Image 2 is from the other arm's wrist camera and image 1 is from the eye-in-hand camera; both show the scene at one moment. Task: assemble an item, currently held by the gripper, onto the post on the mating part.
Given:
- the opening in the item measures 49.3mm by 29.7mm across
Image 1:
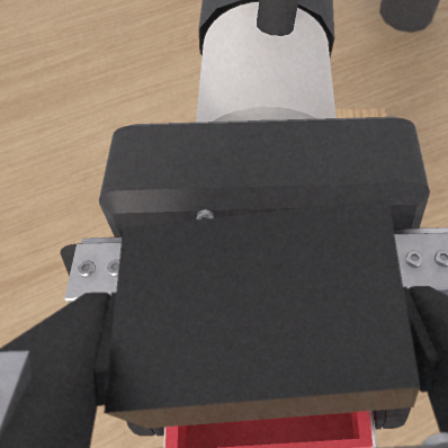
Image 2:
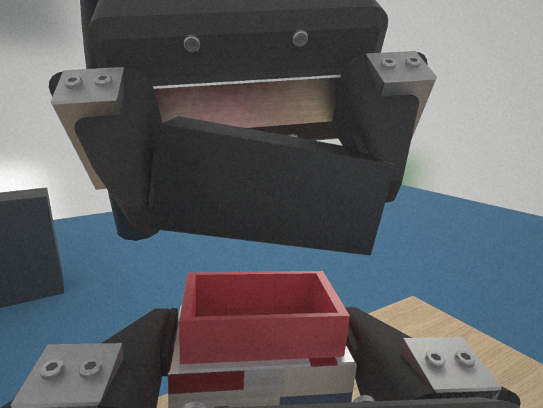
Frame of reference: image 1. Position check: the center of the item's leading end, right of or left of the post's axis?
right

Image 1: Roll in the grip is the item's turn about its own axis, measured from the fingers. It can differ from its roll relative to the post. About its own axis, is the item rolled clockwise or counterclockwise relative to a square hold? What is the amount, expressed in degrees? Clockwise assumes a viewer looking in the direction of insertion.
0 deg

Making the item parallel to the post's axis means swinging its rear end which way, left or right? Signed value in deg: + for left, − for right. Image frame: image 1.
-7

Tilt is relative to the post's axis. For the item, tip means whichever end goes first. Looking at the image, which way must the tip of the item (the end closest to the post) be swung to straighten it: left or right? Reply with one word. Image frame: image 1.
left

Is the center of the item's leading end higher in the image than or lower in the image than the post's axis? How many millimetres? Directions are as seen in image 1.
7 mm higher

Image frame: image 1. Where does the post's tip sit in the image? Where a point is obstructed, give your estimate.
(266, 385)

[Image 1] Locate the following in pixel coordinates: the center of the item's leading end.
(274, 330)

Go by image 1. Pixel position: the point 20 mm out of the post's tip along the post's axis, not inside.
(263, 369)

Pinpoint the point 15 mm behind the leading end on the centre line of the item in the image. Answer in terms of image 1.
(263, 311)

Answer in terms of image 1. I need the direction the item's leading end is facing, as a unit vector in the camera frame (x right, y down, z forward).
[0.14, 0.55, 0.82]

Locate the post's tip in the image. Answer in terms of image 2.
(261, 292)

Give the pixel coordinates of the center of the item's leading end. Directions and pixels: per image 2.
(259, 220)

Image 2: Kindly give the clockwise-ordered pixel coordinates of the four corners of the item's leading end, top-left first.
(169, 191), (330, 214), (370, 256), (149, 229)

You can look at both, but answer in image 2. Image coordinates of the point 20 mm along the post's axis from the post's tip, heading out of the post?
(264, 232)

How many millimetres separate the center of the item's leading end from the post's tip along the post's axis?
26 mm

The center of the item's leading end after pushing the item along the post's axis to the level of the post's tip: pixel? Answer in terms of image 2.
(254, 303)

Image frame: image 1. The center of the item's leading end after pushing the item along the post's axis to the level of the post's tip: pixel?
(276, 356)
